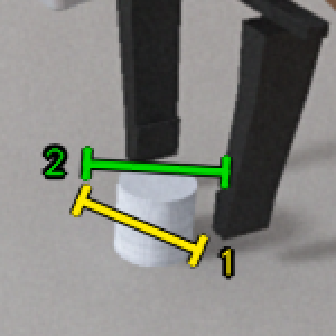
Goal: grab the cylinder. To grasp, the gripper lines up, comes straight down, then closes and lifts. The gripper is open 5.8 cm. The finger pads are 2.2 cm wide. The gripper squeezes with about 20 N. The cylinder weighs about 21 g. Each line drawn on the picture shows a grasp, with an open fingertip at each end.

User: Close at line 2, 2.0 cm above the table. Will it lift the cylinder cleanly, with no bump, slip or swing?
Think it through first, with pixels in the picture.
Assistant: Open fingertips: (86, 163) and (225, 172)
Way in: clear.
Between the pads: nothing. They close 0.4 cm to the side of it.
Answer: No
